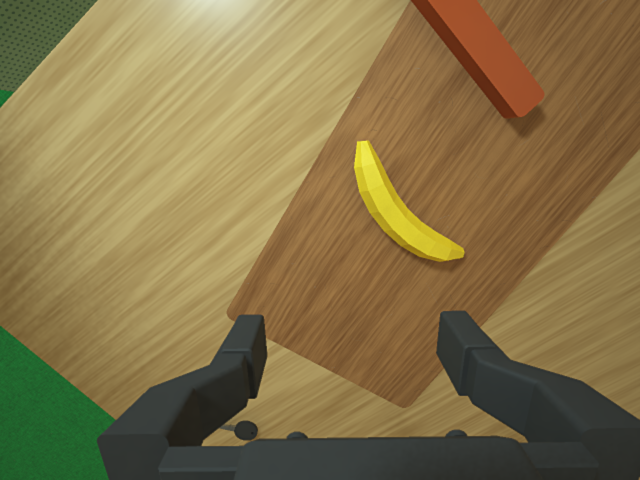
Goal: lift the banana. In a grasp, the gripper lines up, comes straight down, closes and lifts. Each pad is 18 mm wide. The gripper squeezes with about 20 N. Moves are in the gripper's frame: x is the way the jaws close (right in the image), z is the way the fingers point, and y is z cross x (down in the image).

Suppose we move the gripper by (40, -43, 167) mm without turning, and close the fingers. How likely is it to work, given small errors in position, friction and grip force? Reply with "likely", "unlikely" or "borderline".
likely
